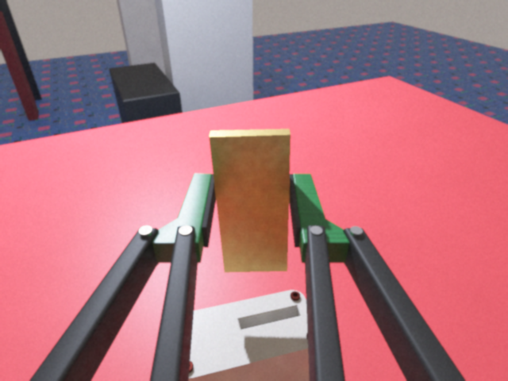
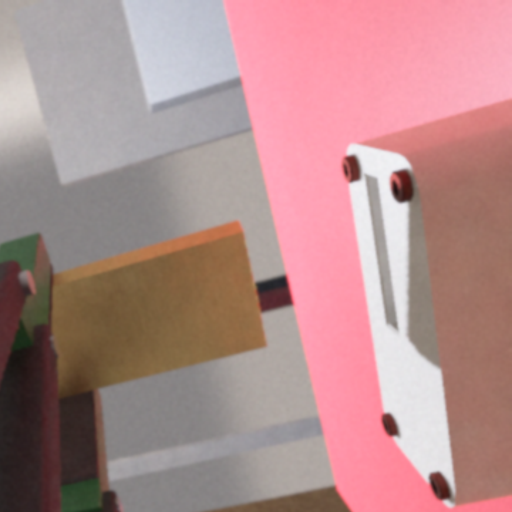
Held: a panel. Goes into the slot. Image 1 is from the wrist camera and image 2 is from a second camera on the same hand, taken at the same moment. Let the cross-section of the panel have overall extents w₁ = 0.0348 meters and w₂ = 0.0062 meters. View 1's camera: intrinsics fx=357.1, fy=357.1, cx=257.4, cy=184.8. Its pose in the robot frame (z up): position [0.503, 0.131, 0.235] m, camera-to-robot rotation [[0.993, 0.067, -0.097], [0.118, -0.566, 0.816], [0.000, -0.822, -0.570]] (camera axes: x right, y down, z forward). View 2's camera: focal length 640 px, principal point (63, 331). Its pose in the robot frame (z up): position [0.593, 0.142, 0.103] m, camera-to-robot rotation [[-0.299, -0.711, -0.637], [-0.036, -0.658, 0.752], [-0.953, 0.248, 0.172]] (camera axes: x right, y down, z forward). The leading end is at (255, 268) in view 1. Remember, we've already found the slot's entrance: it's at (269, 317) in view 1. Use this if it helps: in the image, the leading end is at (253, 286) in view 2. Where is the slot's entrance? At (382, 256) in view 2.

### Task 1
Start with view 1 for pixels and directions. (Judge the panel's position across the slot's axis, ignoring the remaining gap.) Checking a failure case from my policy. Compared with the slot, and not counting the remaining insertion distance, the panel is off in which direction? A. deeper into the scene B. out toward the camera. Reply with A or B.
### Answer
A

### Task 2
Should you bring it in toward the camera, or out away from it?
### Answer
In toward the camera

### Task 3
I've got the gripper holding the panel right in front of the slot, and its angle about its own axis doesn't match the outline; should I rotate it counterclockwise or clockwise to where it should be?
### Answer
Rotate it 14.6° counterclockwise.

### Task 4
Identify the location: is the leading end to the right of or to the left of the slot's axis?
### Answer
left

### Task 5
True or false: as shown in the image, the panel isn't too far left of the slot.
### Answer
False

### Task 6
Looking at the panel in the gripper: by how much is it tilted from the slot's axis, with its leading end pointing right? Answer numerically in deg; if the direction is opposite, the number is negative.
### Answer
1.7

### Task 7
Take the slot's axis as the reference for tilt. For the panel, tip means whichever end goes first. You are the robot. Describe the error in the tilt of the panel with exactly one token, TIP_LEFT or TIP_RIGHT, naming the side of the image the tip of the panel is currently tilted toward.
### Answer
TIP_RIGHT

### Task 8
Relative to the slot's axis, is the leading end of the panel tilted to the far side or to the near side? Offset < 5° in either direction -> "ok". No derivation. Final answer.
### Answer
ok
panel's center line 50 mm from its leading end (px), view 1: (252, 194)
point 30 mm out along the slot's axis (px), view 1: (270, 281)
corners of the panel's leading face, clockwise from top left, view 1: (225, 264), (286, 263), (287, 271), (224, 272)
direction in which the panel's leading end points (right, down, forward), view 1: [0.03, 0.83, 0.55]
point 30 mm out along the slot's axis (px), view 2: (244, 292)
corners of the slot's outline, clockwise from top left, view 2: (365, 175), (377, 179), (398, 335), (386, 324)
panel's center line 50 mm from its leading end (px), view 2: (64, 337)
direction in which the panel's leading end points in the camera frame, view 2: [0.94, -0.26, -0.21]
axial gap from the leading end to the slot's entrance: 25.9 mm
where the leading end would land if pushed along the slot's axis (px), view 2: (360, 258)
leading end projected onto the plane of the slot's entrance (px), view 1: (256, 297)

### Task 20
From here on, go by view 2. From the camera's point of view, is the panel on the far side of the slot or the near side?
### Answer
The far side
